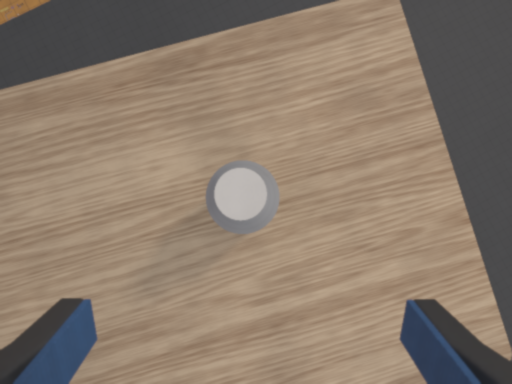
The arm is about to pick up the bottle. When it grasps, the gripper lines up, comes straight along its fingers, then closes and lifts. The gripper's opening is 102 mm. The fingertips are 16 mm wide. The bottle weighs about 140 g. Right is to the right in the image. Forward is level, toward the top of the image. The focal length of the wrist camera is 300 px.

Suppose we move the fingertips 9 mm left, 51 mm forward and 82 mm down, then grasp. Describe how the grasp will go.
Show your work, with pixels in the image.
Open fingertips: [152, 184] and [319, 186]
Their height above the table: 107 mm
Way in: clear.
The fingers overlap it by 29 mm from their tips.
Width at the pads: 34 mm
Once gripped, the pads press on it about 30° from head-on.
Weight: about 140 g
Center of mass: [243, 198]
The pads can hold that.
Answer: It's held firmly, and lifts cleanly.

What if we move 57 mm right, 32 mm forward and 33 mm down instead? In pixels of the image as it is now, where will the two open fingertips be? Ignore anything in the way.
[263, 217] and [487, 219]

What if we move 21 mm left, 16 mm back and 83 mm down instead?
[130, 295] and [299, 295]

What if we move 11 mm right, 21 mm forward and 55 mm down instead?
[173, 237] and [369, 238]

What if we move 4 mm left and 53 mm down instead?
[141, 280] and [342, 281]
